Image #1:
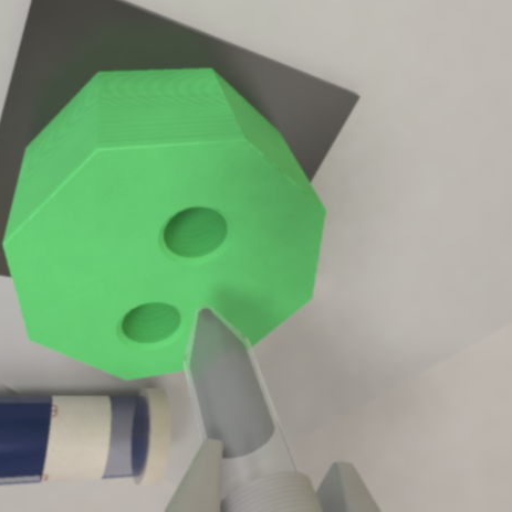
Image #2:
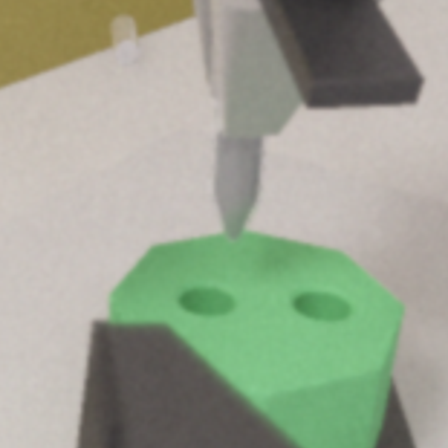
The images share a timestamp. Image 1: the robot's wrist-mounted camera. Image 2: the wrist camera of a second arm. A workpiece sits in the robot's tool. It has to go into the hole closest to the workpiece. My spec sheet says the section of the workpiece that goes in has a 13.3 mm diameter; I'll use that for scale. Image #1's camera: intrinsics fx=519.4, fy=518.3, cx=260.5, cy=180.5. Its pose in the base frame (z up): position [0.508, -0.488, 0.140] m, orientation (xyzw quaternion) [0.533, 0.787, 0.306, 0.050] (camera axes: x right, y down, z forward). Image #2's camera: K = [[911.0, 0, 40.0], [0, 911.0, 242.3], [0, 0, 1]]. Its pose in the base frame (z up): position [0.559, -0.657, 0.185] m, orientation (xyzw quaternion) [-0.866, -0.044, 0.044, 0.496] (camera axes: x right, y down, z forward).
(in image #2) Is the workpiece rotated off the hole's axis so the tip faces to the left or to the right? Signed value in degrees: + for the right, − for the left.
0.9
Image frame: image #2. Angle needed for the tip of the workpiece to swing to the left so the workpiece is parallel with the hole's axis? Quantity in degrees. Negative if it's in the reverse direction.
0.9
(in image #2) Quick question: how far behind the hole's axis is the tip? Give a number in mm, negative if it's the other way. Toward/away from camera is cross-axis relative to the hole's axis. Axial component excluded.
1.5
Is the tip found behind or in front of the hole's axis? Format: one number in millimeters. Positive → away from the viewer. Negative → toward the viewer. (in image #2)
1.5
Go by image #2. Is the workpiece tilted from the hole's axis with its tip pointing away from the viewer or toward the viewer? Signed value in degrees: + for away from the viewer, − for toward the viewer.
-3.8
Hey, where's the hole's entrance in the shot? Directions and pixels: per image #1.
(196, 236)
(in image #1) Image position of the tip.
(203, 310)
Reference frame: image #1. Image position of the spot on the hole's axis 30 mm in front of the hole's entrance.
(220, 336)
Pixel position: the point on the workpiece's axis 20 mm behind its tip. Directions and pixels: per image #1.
(228, 391)
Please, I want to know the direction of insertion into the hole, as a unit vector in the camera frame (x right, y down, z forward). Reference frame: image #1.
[-0.25, -0.54, 0.81]
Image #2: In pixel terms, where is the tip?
(232, 240)
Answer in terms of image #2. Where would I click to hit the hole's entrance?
(207, 298)
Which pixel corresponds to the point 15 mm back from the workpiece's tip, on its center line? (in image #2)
(236, 187)
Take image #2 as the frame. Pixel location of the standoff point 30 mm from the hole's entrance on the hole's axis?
(214, 200)
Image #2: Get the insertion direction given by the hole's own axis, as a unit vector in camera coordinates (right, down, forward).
[0.03, 0.86, 0.50]
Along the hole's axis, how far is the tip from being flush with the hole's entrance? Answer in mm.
17.9 mm
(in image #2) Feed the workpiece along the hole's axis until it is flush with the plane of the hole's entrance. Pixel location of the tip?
(228, 296)
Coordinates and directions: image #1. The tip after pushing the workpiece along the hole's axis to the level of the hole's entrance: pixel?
(191, 255)
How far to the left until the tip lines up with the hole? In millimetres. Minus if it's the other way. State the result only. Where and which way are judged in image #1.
-2.1
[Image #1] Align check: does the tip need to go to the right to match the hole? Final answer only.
yes
